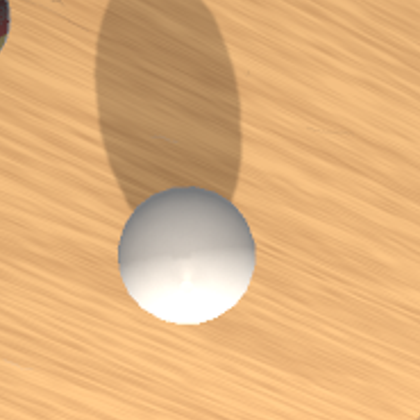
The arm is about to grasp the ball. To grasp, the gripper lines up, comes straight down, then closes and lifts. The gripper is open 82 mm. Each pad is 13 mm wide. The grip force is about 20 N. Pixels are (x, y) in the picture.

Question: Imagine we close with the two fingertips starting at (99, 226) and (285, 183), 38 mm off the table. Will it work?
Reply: No
